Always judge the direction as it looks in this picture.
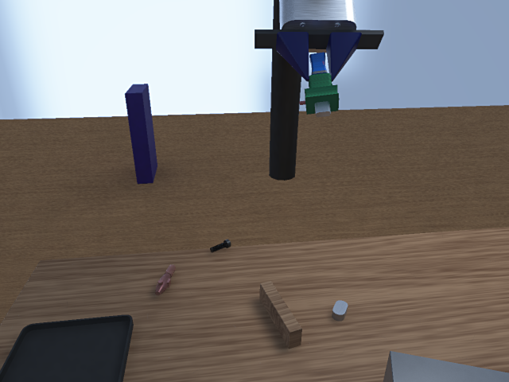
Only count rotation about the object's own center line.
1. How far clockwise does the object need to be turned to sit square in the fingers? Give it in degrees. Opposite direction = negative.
10.5
